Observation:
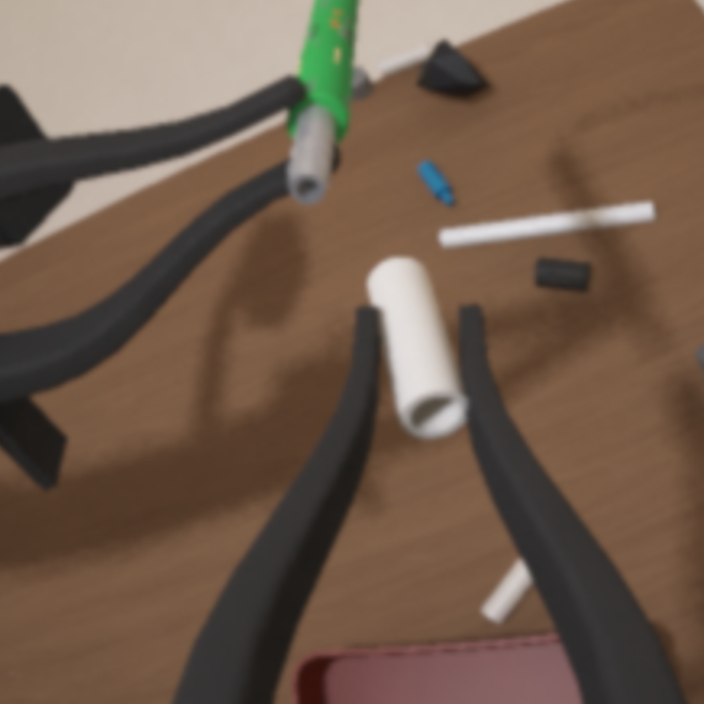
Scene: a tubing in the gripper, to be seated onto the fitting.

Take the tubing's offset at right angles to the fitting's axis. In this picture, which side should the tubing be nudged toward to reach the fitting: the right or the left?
It should be nudged toward the left.
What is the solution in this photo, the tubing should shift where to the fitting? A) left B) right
A
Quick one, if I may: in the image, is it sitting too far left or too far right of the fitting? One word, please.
right
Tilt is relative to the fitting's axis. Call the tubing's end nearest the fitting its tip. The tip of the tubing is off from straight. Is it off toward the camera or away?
toward
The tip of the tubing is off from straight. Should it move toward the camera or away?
away
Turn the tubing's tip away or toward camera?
away
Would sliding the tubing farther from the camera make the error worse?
Yes
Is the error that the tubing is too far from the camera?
Yes
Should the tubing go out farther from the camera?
No
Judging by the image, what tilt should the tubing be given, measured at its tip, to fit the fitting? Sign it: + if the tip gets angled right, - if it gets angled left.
9°
